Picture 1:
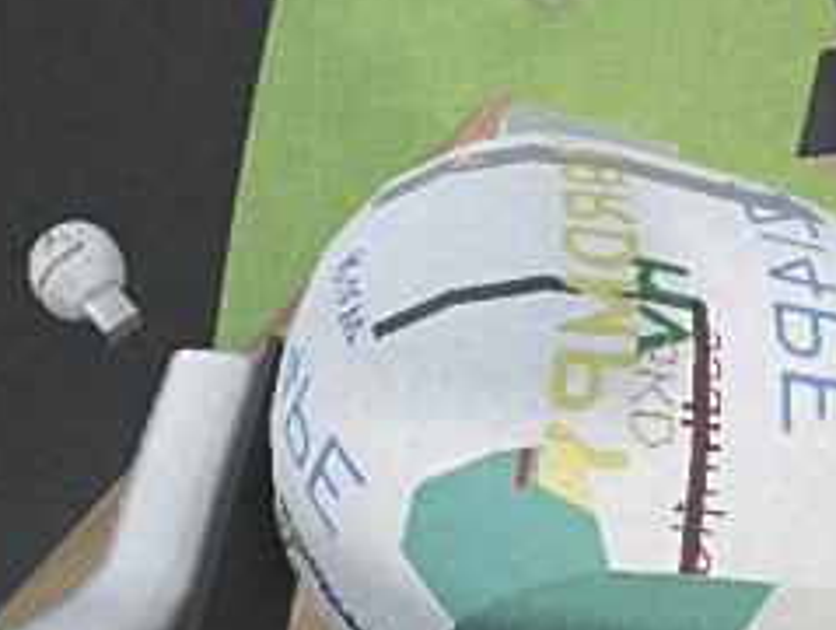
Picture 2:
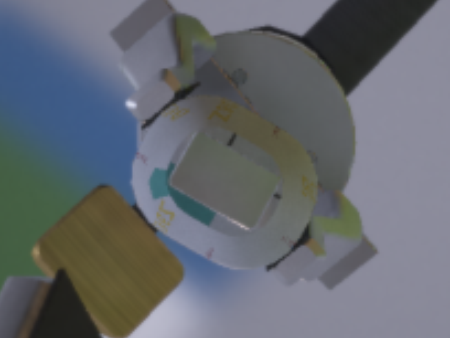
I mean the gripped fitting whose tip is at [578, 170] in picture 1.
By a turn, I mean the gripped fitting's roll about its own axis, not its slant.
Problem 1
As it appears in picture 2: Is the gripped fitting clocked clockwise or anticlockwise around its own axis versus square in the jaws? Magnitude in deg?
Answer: anticlockwise, 19 degrees

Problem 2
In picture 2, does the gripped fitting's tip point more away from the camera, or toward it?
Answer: toward
